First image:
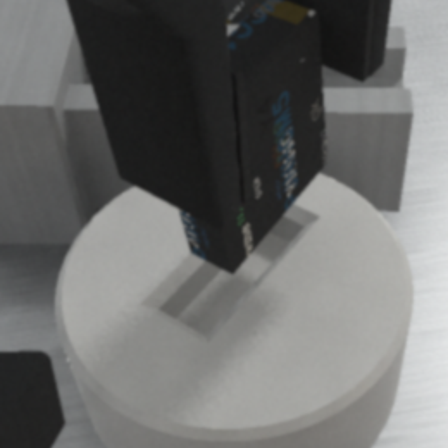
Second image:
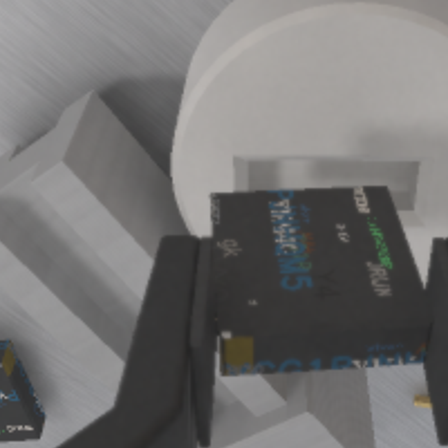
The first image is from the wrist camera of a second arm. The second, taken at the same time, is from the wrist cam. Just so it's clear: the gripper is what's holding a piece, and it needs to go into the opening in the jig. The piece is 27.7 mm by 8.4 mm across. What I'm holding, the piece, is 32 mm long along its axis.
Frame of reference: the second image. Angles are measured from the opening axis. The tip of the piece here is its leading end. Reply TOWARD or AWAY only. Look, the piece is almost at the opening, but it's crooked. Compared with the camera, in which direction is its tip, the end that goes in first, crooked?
TOWARD

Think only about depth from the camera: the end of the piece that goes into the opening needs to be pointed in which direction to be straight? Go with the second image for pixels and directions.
Away from the camera

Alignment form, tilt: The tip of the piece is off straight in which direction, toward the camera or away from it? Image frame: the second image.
The tip is off straight by 2° toward the camera.

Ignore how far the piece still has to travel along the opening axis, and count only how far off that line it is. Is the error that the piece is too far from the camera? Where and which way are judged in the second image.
No

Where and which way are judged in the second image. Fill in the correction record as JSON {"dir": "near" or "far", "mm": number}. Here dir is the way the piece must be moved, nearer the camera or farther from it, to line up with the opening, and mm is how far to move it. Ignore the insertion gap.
{"dir": "far", "mm": 3}

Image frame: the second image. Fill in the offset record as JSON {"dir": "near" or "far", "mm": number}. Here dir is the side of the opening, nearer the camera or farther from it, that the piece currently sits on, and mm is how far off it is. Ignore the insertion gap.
{"dir": "near", "mm": 3}

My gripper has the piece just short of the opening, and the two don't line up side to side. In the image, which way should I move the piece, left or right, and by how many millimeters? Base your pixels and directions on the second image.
Right, 6 mm

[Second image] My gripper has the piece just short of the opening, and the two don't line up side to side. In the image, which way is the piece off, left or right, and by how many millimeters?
Left, 6 mm

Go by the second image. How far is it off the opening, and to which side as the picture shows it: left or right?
6 mm to the left

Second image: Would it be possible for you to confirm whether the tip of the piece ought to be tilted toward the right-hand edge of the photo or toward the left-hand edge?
It ought to be tilted toward the right-hand edge.

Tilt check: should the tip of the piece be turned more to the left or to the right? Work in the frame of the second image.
right

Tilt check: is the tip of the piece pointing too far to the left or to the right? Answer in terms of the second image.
left
